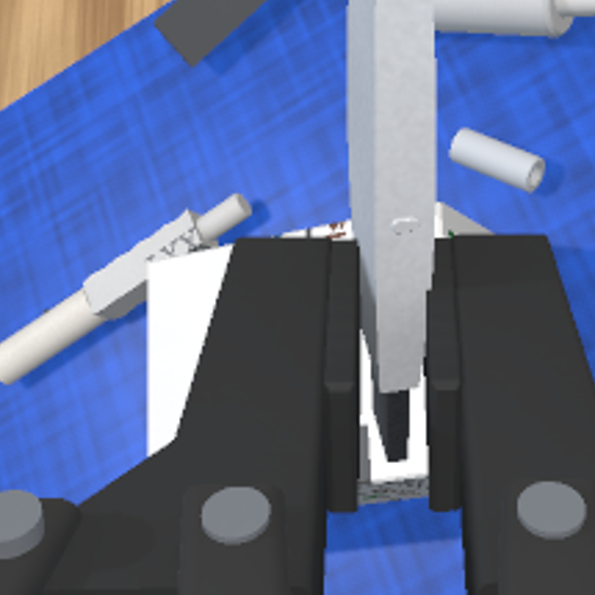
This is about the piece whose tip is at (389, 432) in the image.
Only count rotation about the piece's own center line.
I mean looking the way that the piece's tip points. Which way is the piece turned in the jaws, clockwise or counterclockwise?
Counterclockwise
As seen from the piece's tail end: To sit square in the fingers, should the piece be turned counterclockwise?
No
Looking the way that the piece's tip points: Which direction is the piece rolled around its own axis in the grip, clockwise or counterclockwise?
Counterclockwise
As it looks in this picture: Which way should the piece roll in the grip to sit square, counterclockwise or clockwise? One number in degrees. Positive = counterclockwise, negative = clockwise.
-11
